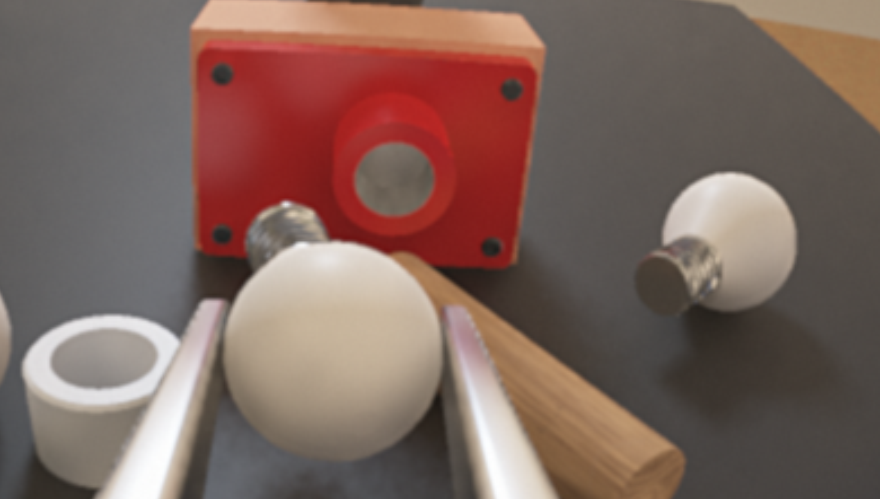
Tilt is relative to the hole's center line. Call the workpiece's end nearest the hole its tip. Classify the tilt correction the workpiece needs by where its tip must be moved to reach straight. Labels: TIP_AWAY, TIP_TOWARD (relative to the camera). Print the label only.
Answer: TIP_AWAY
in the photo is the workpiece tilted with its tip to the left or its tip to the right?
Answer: left
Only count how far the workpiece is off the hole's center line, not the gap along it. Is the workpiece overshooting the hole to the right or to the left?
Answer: left
